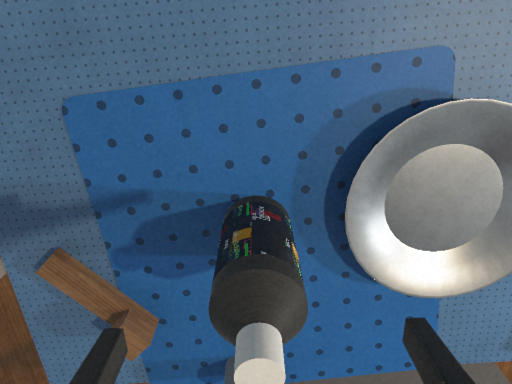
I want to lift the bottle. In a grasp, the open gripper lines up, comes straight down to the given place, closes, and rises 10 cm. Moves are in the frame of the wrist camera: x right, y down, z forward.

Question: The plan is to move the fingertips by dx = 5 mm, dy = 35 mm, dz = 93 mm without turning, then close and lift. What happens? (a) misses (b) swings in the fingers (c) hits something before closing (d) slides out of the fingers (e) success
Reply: e

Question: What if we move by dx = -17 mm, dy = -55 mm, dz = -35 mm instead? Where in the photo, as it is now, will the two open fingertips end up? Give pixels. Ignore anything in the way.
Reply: (17, 192) and (393, 178)

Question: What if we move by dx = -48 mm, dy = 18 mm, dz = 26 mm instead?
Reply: (39, 354) and (271, 347)

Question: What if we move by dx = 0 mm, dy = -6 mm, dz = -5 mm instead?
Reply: (120, 327) and (409, 317)

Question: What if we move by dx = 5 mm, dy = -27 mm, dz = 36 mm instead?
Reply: (164, 250) and (383, 242)

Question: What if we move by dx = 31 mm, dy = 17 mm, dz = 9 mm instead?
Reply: (211, 372) and (471, 363)

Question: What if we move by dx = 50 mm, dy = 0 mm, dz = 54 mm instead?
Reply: (258, 297) and (456, 290)

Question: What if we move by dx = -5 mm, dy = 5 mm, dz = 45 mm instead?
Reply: (148, 312) and (356, 305)
